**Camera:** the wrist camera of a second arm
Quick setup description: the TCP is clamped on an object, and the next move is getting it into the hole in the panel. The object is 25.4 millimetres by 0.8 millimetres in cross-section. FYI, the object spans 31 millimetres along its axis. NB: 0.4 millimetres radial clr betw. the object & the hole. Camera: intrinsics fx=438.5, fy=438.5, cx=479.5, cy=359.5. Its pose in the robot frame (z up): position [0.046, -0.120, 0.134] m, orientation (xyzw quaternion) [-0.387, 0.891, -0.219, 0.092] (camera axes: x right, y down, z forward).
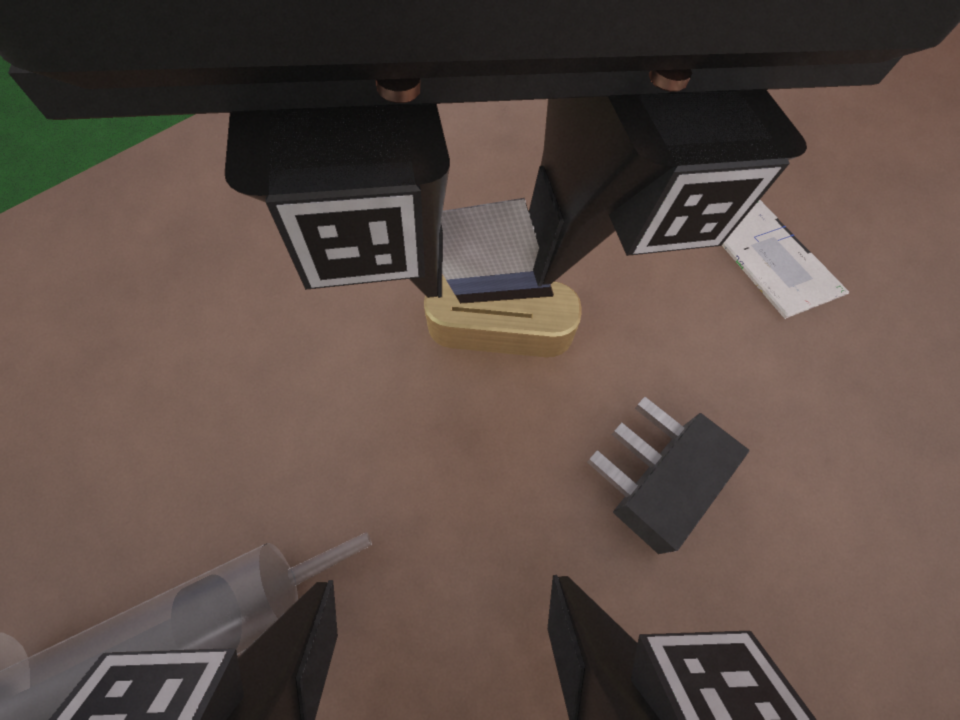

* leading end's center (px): (505, 299)
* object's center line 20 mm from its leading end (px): (480, 244)
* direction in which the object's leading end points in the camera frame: [0.32, 0.49, 0.81]
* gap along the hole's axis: 25.1 mm
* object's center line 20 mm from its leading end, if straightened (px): (510, 245)
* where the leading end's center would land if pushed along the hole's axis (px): (500, 346)
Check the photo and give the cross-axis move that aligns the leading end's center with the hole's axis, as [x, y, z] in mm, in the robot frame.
[11.1, -6.9, 0.0]
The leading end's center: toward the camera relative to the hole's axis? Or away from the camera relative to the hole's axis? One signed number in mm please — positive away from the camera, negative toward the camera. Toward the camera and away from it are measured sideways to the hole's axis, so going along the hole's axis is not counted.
-12.6
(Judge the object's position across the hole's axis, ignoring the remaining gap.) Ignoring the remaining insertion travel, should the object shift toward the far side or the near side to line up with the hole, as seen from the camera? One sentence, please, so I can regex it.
It should shift toward the far side.
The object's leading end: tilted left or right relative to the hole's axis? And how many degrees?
19° right
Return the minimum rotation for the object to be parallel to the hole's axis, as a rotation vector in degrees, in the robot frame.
[11, -16, 0]
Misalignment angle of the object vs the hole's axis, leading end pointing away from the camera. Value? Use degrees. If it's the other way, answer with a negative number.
-2
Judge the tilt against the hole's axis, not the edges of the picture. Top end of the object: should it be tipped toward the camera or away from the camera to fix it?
toward
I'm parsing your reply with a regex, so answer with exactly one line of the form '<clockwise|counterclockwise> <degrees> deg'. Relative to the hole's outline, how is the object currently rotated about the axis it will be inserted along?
clockwise 3 deg
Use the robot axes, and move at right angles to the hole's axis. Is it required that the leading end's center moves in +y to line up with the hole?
no
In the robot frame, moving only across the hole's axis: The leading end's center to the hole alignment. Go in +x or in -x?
+x
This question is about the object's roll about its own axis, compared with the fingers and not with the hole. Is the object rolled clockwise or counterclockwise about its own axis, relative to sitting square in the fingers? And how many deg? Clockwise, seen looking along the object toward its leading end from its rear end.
22° clockwise
